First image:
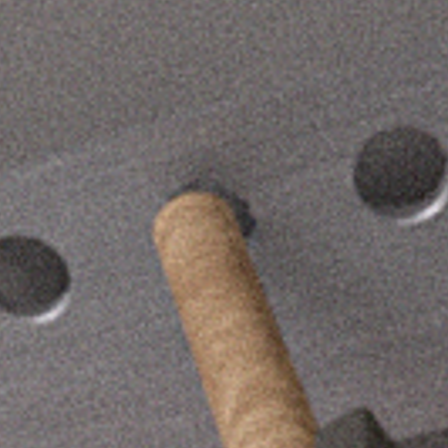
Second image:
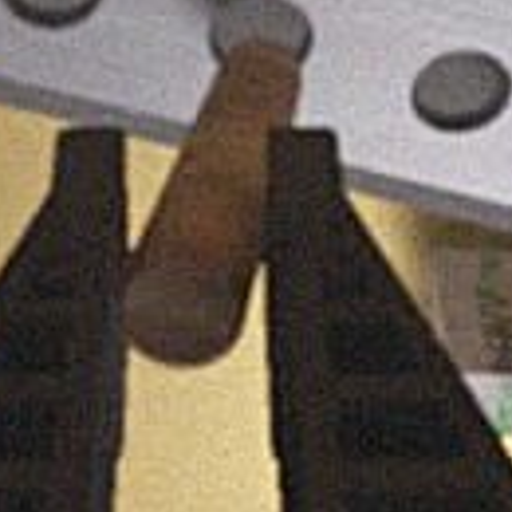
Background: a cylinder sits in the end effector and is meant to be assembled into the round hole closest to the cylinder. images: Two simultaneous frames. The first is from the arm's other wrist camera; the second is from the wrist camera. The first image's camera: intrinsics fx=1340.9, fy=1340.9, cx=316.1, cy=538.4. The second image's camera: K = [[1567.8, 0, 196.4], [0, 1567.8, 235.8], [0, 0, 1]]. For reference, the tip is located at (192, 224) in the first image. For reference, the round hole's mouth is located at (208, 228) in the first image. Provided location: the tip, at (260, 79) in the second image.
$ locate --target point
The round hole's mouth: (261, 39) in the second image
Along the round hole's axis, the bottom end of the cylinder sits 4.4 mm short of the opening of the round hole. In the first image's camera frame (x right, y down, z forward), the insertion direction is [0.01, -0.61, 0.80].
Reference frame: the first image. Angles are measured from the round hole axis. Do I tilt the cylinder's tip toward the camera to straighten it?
No.
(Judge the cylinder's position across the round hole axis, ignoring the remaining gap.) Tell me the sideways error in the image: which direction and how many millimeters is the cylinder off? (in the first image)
Left, 2.1 mm
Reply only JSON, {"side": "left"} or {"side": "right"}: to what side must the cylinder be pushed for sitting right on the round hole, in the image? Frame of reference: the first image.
{"side": "right"}
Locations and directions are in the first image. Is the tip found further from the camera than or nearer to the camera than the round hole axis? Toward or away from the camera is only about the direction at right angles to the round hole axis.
Nearer
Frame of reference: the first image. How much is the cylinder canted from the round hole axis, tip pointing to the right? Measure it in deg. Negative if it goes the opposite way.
-19
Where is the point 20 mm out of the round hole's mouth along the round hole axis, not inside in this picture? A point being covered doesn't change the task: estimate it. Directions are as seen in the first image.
(196, 295)
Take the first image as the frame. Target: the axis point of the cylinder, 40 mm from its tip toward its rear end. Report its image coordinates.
(268, 428)
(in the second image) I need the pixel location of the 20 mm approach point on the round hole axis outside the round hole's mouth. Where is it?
(266, 131)
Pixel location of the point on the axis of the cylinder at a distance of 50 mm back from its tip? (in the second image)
(216, 204)
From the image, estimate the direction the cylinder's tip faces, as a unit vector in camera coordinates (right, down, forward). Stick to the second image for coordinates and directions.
[0.12, -0.34, 0.93]
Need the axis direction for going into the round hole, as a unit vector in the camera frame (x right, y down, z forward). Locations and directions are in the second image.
[0.00, -0.64, 0.77]
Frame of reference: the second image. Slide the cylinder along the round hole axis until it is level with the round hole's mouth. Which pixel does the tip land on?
(259, 60)
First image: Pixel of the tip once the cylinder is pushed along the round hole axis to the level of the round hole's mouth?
(195, 210)
